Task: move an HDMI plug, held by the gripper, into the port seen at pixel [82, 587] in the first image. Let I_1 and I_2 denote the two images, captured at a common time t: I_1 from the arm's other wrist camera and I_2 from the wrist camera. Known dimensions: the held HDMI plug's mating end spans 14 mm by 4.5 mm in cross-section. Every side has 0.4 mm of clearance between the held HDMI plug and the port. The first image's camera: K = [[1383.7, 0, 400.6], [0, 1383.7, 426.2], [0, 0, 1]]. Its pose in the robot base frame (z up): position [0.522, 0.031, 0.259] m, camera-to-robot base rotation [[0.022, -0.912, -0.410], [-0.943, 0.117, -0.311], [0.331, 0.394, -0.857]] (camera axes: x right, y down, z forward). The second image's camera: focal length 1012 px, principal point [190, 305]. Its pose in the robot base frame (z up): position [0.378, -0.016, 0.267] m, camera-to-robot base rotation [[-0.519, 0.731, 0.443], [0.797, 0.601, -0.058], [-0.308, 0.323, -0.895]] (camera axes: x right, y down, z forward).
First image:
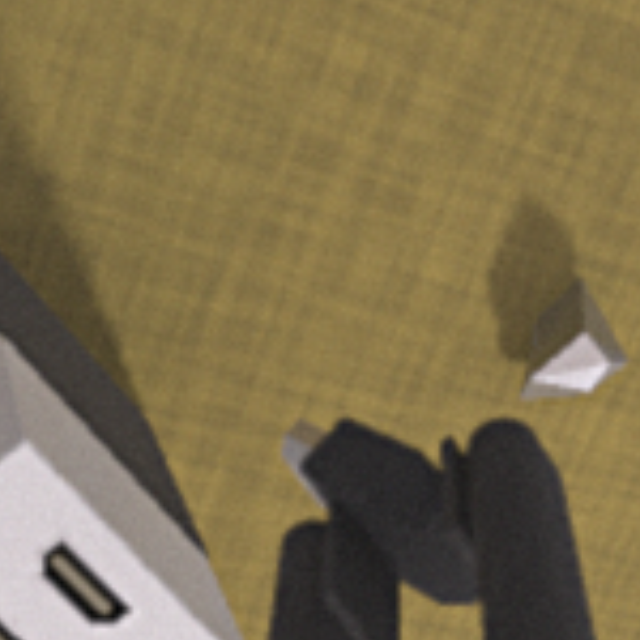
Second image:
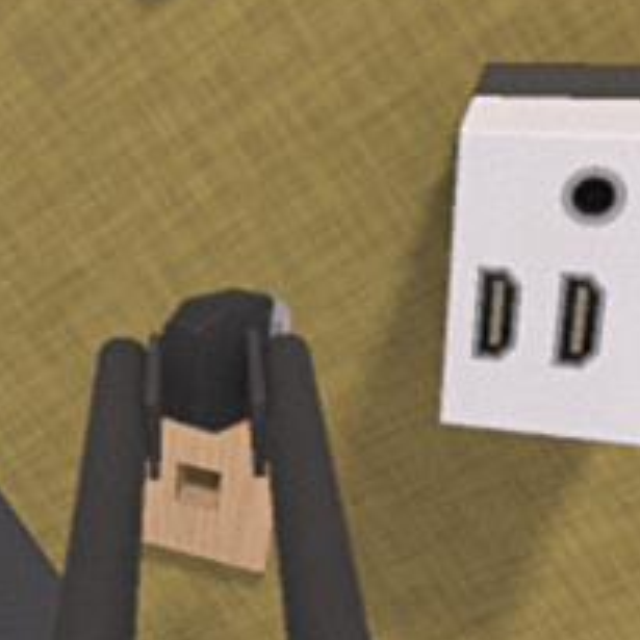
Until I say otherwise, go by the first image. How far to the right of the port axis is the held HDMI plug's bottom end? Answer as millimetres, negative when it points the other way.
32.1

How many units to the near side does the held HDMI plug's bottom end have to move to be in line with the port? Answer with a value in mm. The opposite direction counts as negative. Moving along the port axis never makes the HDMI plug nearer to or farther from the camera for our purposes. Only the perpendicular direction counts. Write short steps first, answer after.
The first image: tip at [313, 468], port at [82, 587]
The second image: tip at [278, 340], port at [496, 314]
Let g be the gap along the axis, d the offset away from the first image's camera, and s the offset to the right in the first image
s ≈ 32.1 mm
In the first image it looks -6.3 mm out along the axis: 0.51 g + 0.85 d - 0.14 s = -6.3
In the second image it looks 8.1 mm out along the axis: 0.33 g - 0.91 d - 0.24 s = 8.1
Solving: g = 15.8 mm, d = -11.6 mm
So: -11.6

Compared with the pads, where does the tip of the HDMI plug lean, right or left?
Left

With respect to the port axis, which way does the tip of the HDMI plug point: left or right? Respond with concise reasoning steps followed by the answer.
Tip at [313, 468]
20 mm back along its center line: [418, 523]
If it were straight, that would be at [364, 545]
The difference has a component of 60.1 px right
At about 9.08 px/mm, that's 60.1 / 9.08 = 6.6 mm
Its back end leans asin(6.6 / 20) = 19° that way, so its tip points left
So: Left

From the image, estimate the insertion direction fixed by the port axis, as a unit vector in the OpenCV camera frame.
[-0.33, -0.39, 0.86]

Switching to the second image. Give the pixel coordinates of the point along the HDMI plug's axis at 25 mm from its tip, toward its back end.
[189, 370]

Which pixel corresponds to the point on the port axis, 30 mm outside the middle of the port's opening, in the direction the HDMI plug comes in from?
[488, 384]

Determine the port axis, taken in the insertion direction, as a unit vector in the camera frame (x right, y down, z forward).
[0.31, -0.32, 0.89]

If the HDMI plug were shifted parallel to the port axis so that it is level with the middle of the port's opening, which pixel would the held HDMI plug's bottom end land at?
[298, 309]

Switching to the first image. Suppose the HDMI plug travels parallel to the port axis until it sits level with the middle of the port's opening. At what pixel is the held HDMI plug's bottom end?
[279, 417]

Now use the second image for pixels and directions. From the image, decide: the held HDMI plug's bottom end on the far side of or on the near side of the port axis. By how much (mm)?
Far side, 12.0 mm

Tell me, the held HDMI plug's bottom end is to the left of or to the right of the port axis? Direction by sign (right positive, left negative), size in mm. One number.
-31.9

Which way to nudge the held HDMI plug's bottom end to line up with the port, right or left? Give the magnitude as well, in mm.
Right, 31.9 mm
